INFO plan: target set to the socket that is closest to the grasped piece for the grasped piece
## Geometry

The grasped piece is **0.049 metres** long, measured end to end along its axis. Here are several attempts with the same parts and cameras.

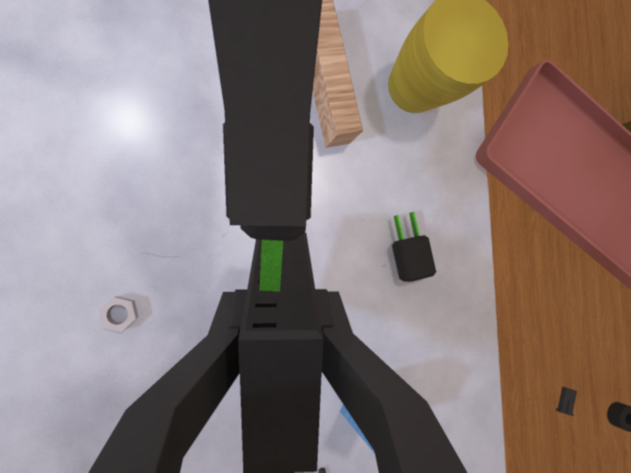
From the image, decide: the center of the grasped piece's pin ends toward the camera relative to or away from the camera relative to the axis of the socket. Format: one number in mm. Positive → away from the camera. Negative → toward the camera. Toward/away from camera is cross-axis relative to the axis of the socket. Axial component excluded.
2.2
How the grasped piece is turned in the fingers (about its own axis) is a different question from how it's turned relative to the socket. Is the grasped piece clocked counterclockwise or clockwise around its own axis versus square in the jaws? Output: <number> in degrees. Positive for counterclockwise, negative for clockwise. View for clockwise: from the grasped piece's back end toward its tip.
0.0
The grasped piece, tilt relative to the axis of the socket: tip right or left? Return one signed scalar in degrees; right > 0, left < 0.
-3.1
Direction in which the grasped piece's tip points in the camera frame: [-0.09, 0.94, 0.34]

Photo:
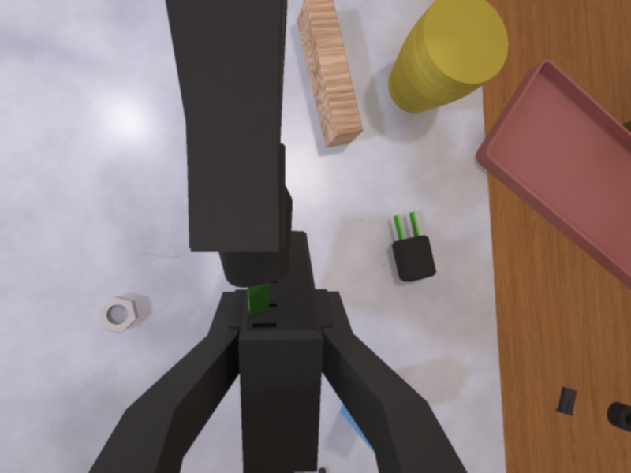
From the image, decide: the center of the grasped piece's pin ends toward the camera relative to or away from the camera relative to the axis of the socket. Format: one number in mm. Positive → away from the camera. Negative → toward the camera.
6.3
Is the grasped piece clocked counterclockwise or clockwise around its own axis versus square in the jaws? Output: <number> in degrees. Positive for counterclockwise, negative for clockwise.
17.5
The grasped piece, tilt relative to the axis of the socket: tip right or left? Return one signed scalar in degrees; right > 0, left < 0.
0.5
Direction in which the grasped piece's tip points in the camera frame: [-0.07, 0.73, 0.68]

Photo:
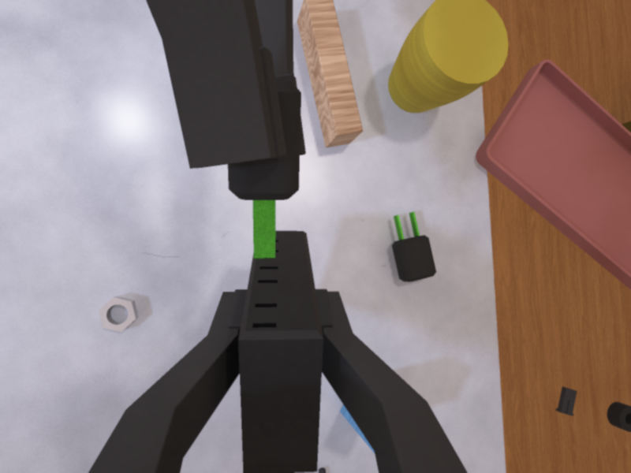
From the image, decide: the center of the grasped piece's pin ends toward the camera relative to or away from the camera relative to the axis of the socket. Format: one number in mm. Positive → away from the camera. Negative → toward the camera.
-1.9
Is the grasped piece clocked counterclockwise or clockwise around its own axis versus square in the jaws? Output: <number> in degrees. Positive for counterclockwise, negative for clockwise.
15.6
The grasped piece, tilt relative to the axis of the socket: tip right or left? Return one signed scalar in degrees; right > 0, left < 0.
-0.3
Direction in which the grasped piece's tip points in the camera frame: [-0.04, 0.94, 0.34]
